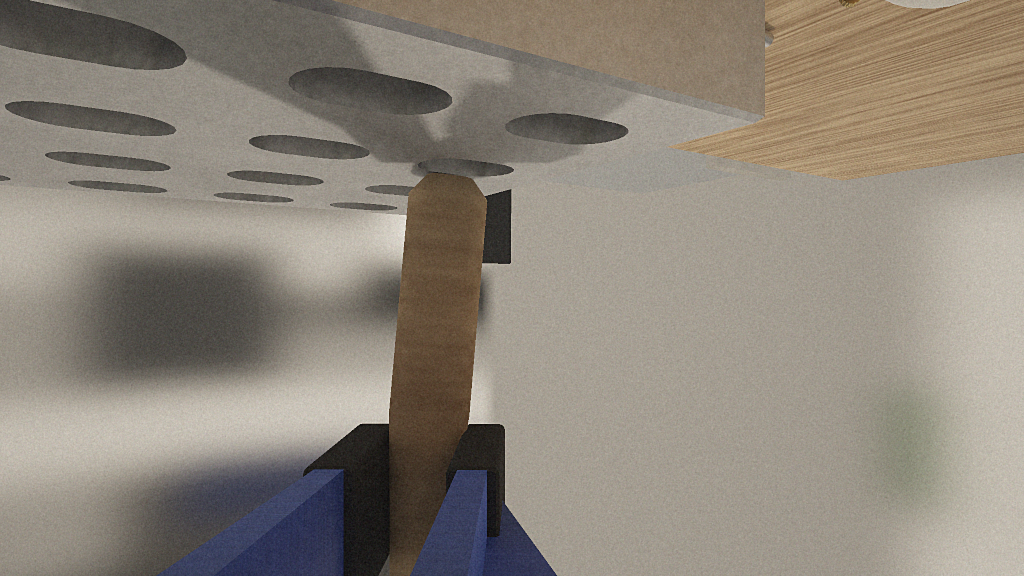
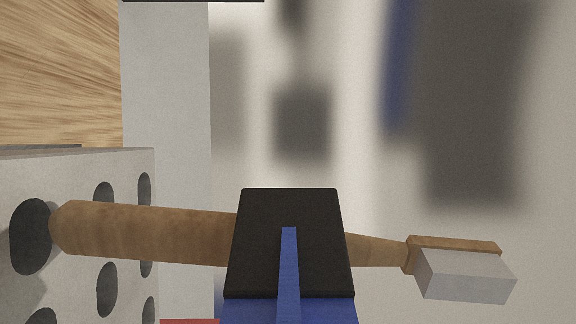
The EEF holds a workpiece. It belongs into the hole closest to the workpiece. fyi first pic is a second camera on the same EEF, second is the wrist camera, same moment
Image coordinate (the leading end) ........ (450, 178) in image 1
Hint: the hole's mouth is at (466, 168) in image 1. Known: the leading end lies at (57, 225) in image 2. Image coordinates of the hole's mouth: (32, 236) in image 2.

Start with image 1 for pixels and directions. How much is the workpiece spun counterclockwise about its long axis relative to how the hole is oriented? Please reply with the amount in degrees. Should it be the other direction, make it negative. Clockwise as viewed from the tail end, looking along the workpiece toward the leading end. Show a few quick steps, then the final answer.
Across its leading end, its midline runs from (426, 175) to (473, 180)
Matched to the hole, that would run from (428, 173) to (470, 182)
So it's rolled about 22° counterclockwise
Answer: 22

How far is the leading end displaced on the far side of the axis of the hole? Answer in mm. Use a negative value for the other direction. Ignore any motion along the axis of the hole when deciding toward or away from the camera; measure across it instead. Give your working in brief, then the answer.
Image 1: leading end at (450, 178), hole at (466, 168)
Image 2: leading end at (57, 225), hole at (32, 236)
Let g be the gap along the axis, d the offset away from image 1's camera, and s the offset to the right in image 1
s ≈ -3.3 mm
In image 1 it looks 2.1 mm out along the axis: 0.98 g + 0.2 d = 2.1
In image 2 it looks -2.7 mm across the axis (down is positive): -0.69 d - 0.73 s = -2.7
Solving: g = 0.6 mm, d = 7.4 mm
Answer: 7.4

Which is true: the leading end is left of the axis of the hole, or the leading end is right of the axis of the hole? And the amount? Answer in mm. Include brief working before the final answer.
Leading end at (450, 178), hole at (466, 168)
Gap along the axis ≈ 0.6 mm
Pushed straight in, it lands at (450, 175)
Its miss has a component of 16.6 px left
Scale that way ≈ 5.02 px/mm
Offset = 16.6 / 5.02 = 3.3 mm
Answer: left, 3.3 mm

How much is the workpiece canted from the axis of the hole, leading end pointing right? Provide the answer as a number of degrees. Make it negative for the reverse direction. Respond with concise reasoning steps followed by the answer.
Leading end at (450, 178)
50 mm back along its center line: (428, 421)
If it were straight, that would be at (449, 420)
The difference has a component of 19.8 px left
At about 4.94 px/mm, that's 19.8 / 4.94 = 4.0 mm
Its tail end leans asin(4.0 / 50) = 5° that way, so its leading end points right
Answer: 5

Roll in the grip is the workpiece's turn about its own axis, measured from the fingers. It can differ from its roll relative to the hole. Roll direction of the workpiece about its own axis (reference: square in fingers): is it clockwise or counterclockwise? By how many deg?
clockwise, 11°

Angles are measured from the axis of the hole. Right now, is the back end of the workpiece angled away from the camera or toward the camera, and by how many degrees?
Toward the camera, 2 degrees
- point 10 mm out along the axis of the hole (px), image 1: (466, 219)
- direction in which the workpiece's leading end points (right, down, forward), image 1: [0.08, -1.00, 0.05]
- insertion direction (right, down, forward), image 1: [0.00, -1.00, 0.00]
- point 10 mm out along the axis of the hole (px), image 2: (72, 235)
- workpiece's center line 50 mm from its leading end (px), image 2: (237, 240)
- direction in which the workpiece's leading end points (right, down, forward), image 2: [-1.00, -0.09, -0.01]
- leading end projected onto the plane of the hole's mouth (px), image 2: (55, 225)

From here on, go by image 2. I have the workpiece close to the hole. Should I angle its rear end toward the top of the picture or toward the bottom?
Top

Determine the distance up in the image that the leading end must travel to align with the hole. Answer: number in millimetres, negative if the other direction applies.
-2.6

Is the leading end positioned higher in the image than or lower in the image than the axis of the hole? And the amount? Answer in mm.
higher, 2.6 mm
